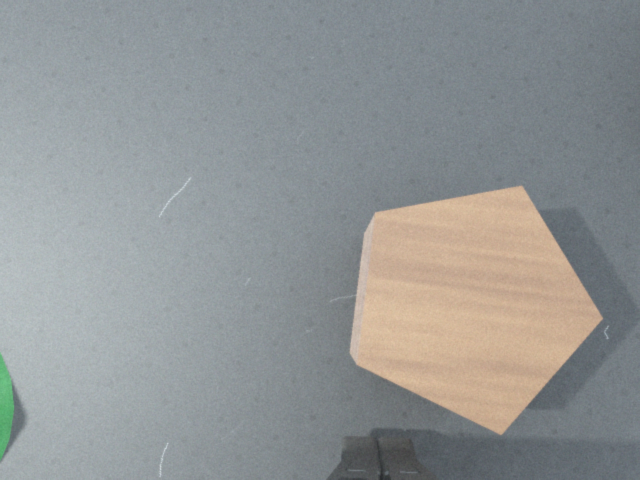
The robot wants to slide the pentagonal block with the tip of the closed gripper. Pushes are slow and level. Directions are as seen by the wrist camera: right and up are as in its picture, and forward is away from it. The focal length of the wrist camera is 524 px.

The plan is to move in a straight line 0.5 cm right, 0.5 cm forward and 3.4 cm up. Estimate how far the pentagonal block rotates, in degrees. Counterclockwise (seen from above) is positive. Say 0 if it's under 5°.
-9
